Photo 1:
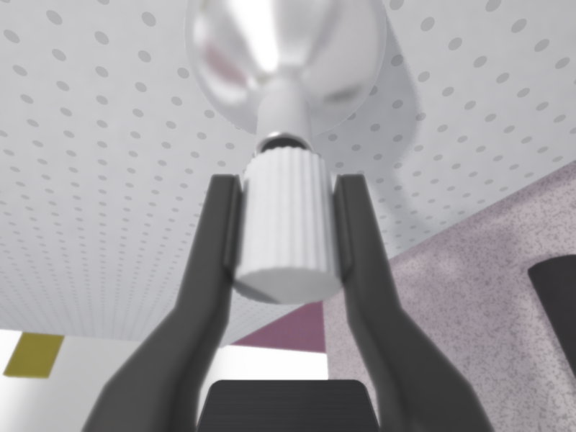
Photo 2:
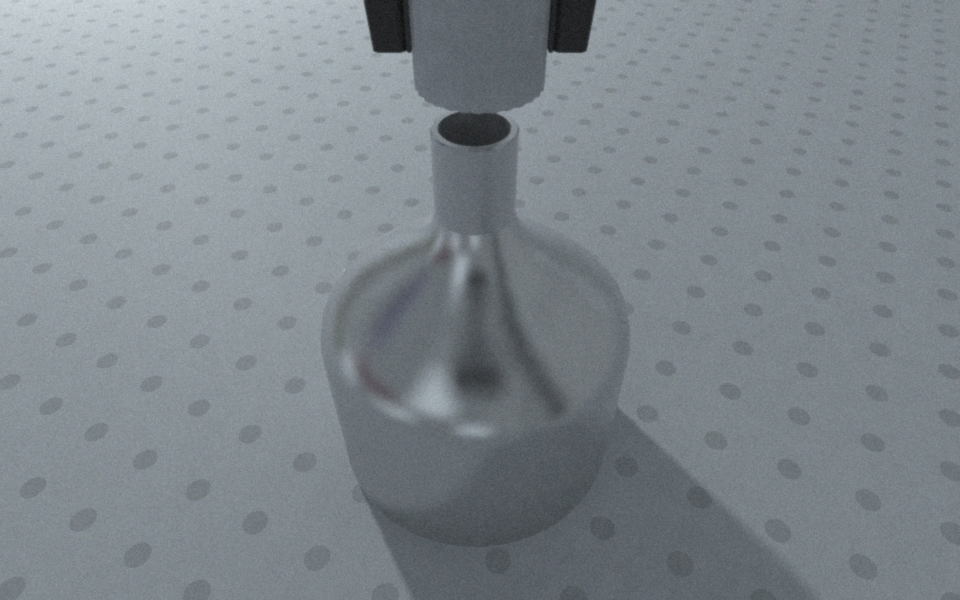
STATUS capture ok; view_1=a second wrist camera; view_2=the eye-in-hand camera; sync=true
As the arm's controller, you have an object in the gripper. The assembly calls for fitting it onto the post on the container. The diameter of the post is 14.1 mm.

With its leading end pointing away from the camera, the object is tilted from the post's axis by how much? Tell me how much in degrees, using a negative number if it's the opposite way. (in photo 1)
0.0
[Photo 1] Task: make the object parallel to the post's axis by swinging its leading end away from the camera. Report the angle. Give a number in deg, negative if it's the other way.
0.0
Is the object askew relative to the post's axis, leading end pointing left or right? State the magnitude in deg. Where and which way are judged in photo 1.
0.0°
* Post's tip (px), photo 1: (284, 156)
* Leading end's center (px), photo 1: (287, 178)
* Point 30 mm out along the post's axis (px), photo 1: (283, 274)
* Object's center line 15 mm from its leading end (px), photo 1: (287, 236)
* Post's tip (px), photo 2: (474, 127)
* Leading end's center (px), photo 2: (479, 83)
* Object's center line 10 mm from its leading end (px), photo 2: (479, 12)
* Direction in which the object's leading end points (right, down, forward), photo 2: [0.00, 0.72, 0.69]
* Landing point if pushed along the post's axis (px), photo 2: (479, 127)
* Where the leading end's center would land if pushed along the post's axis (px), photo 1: (287, 155)
